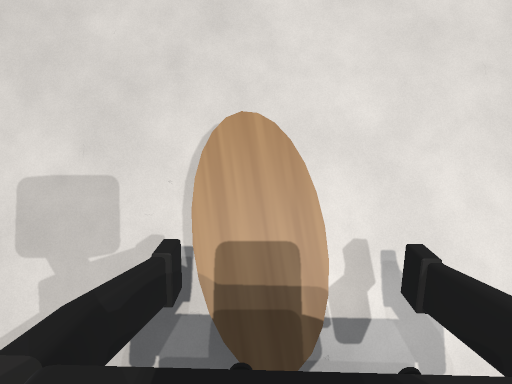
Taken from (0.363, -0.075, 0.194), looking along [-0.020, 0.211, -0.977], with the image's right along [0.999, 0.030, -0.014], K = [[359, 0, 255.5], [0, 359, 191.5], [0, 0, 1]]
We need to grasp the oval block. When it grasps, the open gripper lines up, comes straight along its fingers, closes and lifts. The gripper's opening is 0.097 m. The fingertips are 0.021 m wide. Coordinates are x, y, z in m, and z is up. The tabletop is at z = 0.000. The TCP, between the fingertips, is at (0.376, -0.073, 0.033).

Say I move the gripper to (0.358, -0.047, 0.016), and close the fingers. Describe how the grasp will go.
It's held firmly, and lifts cleanly.

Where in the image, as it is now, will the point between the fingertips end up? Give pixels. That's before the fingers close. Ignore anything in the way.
(252, 212)
